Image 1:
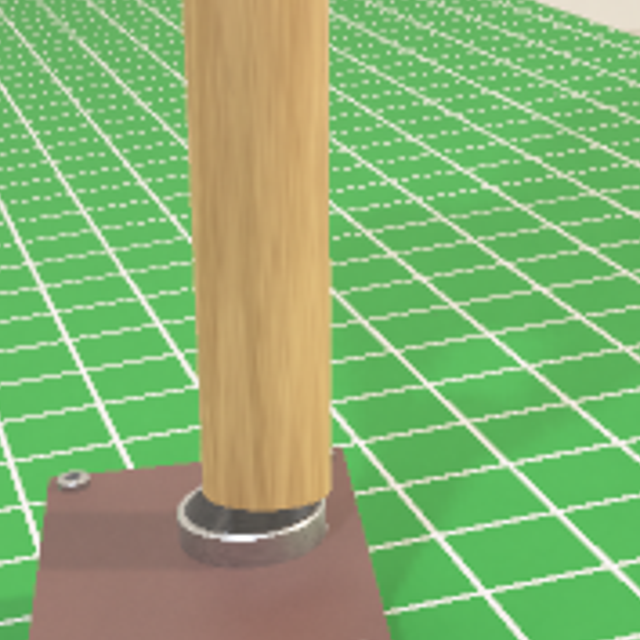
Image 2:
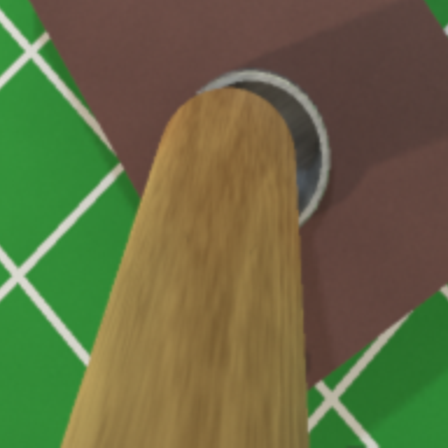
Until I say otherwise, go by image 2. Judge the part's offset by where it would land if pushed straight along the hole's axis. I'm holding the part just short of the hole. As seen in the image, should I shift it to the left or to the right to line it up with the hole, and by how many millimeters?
To the right, 4.0 mm

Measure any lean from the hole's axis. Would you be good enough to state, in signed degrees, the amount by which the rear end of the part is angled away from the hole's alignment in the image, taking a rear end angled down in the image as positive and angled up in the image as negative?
+7°

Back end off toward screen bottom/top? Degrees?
Toward screen bottom, 7°

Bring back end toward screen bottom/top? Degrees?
Toward screen top, 7°
